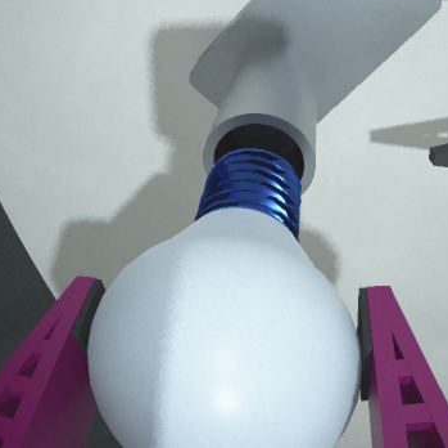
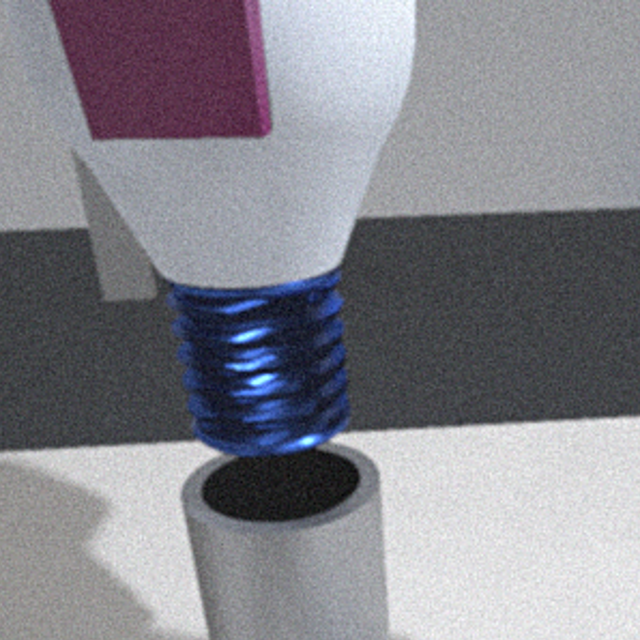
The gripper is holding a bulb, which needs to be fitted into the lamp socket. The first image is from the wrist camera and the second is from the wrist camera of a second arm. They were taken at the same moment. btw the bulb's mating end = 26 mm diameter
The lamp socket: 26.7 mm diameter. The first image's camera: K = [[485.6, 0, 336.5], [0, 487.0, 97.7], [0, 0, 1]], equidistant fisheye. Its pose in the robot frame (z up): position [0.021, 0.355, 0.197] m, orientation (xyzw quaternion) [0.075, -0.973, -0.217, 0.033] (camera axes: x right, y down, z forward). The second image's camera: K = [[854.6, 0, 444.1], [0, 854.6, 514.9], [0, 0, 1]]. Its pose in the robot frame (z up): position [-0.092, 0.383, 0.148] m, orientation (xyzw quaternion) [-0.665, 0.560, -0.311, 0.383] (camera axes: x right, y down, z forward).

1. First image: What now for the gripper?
It's lined up and straight, so push it straight in.
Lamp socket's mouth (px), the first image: (258, 164)
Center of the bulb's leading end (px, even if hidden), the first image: (254, 186)
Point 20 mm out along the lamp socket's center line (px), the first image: (250, 206)
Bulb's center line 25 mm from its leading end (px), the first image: (243, 249)
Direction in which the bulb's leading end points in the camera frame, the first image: [-0.03, -0.43, 0.90]
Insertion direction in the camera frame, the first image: [-0.03, -0.43, 0.90]
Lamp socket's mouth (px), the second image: (281, 481)
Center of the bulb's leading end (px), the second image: (272, 424)
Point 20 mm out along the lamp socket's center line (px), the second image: (267, 369)
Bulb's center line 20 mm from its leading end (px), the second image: (257, 302)
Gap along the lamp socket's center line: 10.6 mm
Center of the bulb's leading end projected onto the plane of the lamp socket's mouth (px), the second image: (280, 481)
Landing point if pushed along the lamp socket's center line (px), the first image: (258, 165)
